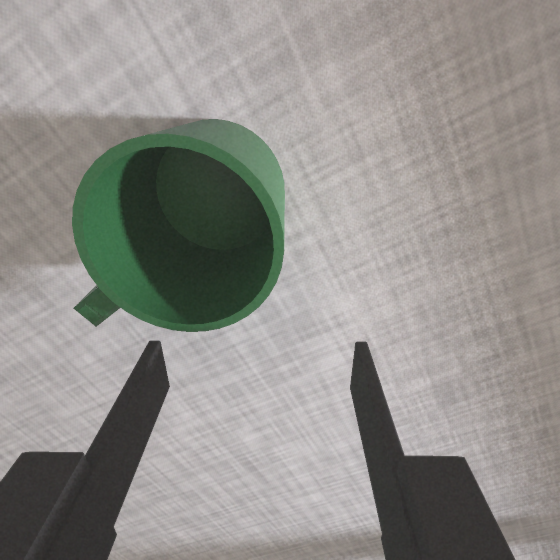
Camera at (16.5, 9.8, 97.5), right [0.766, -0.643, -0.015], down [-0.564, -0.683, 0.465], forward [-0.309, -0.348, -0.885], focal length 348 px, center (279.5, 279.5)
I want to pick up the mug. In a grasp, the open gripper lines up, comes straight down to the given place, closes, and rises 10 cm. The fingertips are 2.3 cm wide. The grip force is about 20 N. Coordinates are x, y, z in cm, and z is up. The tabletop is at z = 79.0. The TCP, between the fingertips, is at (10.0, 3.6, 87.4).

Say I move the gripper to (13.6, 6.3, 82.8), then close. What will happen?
It's held firmly, and lifts cleanly.

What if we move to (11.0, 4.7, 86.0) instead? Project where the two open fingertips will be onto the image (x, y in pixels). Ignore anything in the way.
(172, 310) and (351, 310)

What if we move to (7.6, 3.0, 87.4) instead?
(136, 402) and (310, 403)

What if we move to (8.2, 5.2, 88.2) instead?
(91, 377) and (288, 378)
